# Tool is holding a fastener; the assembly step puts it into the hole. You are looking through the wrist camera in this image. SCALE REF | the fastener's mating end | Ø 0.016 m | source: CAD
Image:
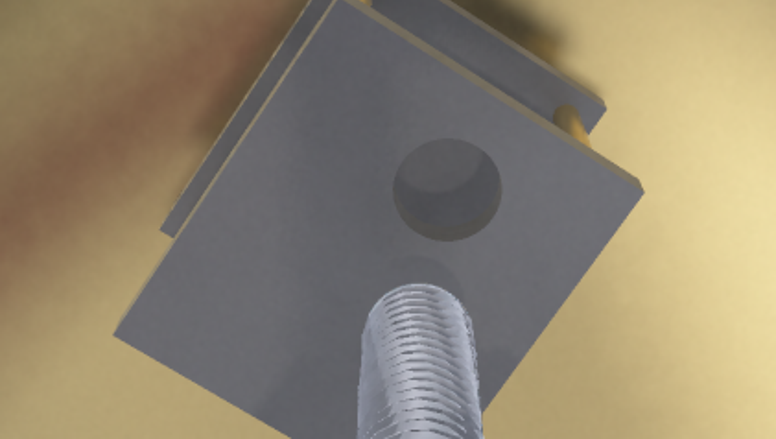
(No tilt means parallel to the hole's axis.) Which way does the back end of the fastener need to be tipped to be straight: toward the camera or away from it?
The back end needs to be tipped away from the camera.
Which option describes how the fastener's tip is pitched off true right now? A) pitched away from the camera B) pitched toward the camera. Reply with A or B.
A
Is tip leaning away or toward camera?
away
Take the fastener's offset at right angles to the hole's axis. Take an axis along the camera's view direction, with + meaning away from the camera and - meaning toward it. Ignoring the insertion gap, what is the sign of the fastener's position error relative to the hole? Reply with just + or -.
+
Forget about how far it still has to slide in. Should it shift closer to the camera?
Yes
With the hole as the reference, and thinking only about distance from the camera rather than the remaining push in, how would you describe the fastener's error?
Further from the camera than the target
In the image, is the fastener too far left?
Yes
